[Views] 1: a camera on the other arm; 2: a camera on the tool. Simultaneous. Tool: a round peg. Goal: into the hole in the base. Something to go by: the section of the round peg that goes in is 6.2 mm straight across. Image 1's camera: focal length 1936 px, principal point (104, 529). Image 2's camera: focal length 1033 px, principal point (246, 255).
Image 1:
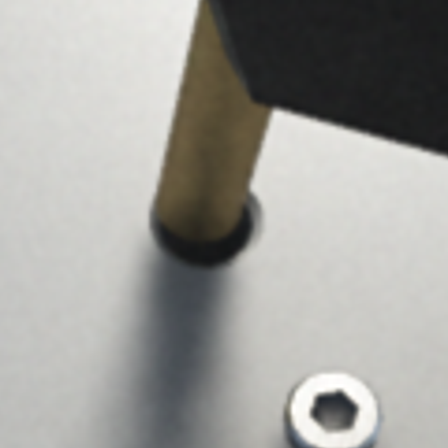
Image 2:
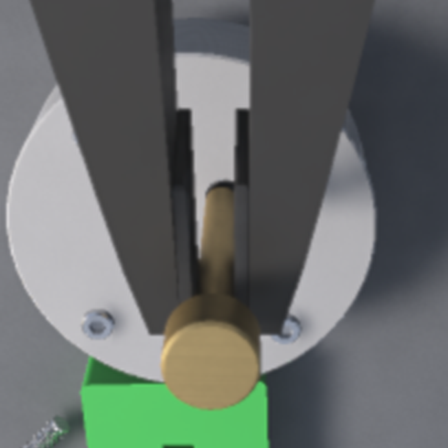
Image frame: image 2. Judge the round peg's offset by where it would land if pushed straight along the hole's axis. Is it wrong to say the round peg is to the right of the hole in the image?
Yes
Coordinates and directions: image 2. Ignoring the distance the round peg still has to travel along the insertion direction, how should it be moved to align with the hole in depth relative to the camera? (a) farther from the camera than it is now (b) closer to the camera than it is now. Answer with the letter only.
b
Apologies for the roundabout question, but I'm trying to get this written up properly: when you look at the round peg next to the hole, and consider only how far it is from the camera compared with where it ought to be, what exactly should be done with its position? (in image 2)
Move it closer to the camera
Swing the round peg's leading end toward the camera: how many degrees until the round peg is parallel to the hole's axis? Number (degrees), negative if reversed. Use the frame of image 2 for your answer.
4.6
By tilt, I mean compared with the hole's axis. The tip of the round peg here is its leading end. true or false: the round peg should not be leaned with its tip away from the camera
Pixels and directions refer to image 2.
true
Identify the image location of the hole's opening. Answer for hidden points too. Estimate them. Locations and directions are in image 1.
(206, 219)
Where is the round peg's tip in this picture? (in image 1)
(198, 202)
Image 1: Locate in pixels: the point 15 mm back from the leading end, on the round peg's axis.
(230, 84)
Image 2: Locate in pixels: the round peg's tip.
(221, 202)
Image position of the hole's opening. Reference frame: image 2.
(226, 197)
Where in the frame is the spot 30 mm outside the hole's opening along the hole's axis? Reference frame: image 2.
(223, 274)
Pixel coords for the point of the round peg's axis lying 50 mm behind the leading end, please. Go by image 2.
(213, 323)
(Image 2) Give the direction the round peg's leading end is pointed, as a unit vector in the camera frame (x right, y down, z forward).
[0.00, -0.40, 0.92]
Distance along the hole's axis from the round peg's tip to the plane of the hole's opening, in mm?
0 mm
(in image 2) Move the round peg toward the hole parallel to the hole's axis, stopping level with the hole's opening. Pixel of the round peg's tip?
(221, 201)
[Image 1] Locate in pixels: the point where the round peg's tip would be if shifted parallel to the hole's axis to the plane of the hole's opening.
(198, 205)
